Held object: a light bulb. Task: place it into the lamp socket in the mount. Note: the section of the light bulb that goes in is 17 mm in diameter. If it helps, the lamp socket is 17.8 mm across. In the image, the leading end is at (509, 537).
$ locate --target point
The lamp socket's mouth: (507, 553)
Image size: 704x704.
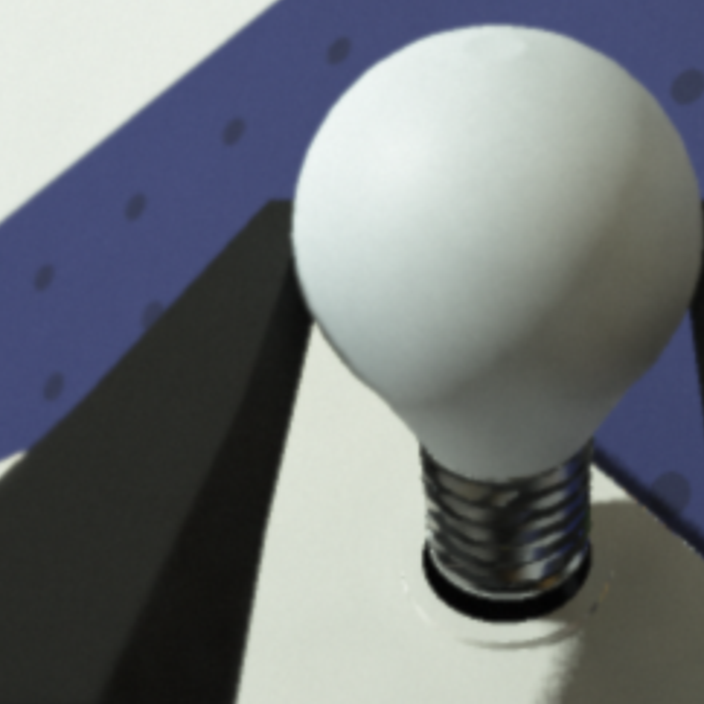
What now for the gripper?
Move the light bulb 1 mm away from the camera. Then guide it straight in.
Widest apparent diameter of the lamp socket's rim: 170 px
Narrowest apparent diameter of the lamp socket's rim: 133 px
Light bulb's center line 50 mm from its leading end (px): (495, 97)
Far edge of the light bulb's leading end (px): (507, 482)
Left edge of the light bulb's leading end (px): (433, 540)
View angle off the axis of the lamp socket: 40°
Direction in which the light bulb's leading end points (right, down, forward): [0.00, 0.82, 0.57]
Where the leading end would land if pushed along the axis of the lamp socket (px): (509, 558)
